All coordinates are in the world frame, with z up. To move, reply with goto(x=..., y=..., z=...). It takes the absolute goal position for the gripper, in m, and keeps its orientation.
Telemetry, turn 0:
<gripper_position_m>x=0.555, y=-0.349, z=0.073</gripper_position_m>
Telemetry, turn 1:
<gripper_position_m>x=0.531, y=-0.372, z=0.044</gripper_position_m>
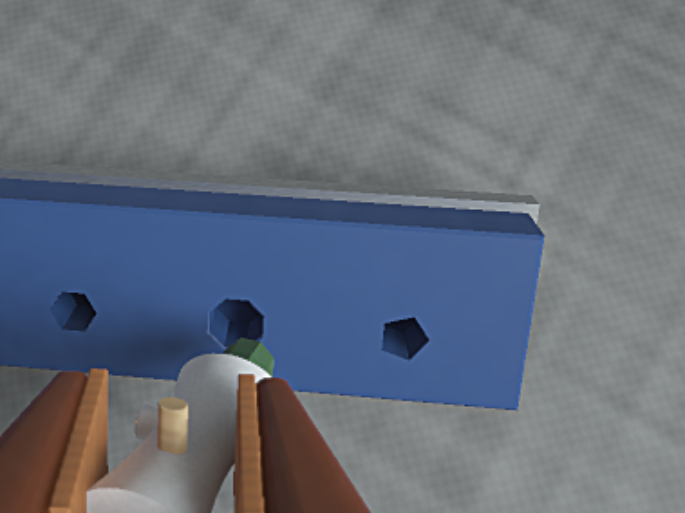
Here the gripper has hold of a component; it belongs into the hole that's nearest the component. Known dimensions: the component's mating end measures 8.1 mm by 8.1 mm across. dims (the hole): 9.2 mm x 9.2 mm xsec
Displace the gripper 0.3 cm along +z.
goto(x=0.531, y=-0.372, z=0.047)

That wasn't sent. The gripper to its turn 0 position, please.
goto(x=0.555, y=-0.349, z=0.073)
